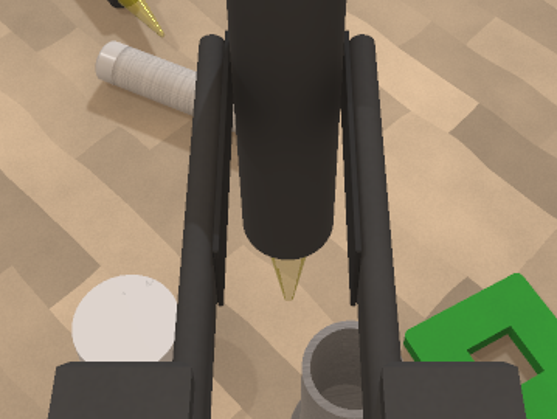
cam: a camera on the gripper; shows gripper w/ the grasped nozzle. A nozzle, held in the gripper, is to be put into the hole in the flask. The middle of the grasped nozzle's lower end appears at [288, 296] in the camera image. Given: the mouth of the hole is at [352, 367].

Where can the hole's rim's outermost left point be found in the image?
[310, 364]
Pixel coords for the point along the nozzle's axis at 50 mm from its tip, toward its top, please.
[287, 147]
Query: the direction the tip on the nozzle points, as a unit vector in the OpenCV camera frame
[0.01, 0.66, 0.75]
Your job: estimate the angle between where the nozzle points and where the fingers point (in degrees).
88 degrees
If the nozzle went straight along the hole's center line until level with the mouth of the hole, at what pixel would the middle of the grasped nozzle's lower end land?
[288, 339]
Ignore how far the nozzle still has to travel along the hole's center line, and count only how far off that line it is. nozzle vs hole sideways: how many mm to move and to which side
13 mm, right
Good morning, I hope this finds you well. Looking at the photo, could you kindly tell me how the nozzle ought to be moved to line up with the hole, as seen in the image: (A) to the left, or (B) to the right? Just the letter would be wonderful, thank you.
B
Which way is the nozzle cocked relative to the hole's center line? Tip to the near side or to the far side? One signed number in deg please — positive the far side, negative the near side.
1
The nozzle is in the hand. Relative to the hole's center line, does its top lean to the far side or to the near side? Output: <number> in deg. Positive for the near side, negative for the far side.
1
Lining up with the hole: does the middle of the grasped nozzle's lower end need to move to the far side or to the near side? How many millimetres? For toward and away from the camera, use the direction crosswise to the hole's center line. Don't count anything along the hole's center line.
Near side, 5 mm
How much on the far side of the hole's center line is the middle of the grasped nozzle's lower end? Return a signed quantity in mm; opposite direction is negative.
5
